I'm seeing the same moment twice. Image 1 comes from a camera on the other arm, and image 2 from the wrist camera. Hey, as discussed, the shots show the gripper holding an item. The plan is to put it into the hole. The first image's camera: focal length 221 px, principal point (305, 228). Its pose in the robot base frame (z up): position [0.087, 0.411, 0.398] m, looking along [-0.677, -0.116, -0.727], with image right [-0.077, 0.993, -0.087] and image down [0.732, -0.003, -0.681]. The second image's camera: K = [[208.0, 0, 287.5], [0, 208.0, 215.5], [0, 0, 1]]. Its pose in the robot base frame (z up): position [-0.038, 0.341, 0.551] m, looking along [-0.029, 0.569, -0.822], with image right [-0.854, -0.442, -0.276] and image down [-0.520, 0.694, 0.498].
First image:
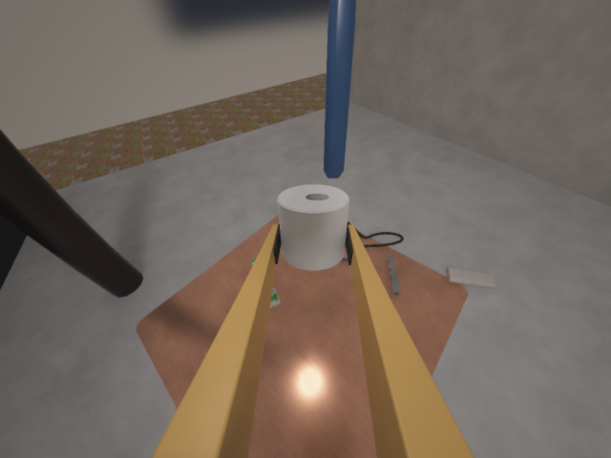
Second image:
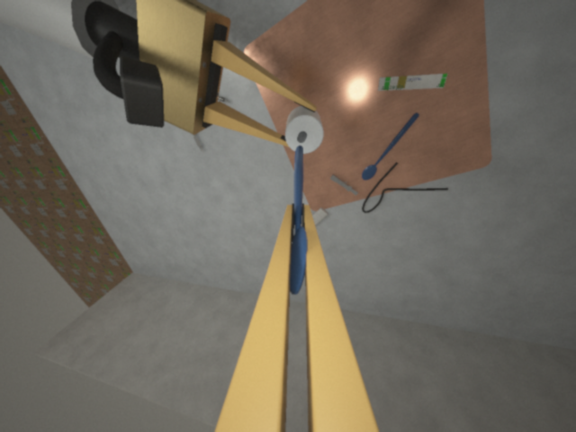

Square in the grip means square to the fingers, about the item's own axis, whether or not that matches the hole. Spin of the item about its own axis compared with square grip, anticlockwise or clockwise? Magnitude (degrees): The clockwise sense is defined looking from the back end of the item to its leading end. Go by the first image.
clockwise, 19 degrees
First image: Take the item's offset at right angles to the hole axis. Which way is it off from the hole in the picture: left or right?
Right
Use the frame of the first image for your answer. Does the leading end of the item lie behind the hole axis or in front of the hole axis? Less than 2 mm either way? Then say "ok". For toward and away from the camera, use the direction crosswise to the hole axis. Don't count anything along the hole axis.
ok
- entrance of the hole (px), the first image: (317, 196)
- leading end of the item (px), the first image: (333, 177)
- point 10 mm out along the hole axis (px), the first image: (317, 180)
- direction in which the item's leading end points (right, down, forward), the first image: [0.01, 0.86, 0.51]
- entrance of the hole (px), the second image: (301, 137)
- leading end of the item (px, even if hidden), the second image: (299, 148)
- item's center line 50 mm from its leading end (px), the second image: (298, 172)
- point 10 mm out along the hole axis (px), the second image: (302, 140)
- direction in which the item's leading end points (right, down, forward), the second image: [0.05, -0.66, 0.75]
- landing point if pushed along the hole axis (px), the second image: (299, 144)
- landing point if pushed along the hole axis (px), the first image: (332, 196)
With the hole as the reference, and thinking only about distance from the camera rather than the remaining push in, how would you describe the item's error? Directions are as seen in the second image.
Further from the camera than the target
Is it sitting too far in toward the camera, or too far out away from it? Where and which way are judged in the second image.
Too far out away from it
